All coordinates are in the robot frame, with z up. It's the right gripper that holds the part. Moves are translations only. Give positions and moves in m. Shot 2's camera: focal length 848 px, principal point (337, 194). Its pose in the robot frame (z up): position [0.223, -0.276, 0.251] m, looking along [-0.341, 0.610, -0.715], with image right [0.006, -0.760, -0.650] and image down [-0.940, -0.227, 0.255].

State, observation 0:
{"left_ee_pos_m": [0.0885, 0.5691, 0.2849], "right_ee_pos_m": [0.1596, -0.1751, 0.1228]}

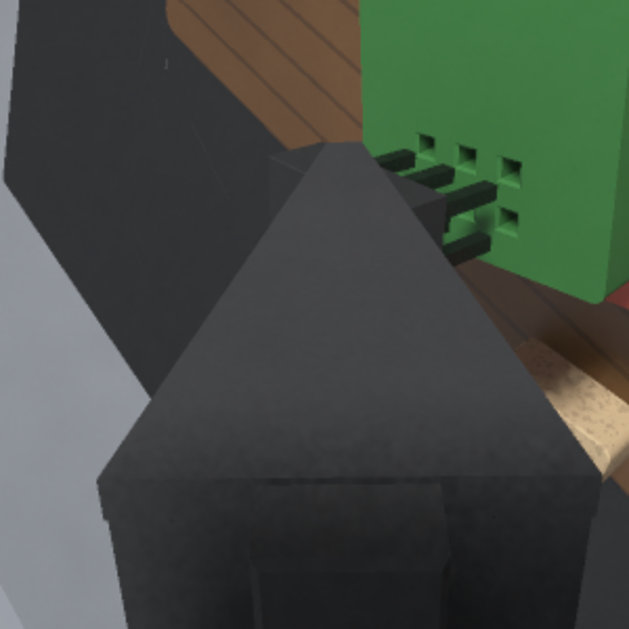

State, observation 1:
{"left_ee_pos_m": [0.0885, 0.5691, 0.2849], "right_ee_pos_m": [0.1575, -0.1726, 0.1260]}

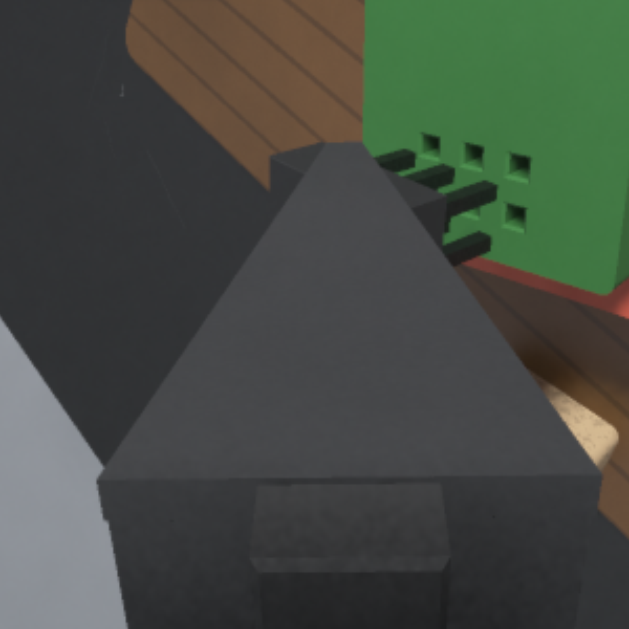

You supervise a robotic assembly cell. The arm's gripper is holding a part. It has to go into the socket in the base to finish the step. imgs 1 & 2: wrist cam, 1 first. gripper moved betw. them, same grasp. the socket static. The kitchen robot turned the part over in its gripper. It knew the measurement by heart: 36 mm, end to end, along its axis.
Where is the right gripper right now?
[0.1575, -0.1726, 0.1260]

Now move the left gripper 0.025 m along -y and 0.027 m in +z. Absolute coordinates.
[0.0885, 0.5441, 0.3119]
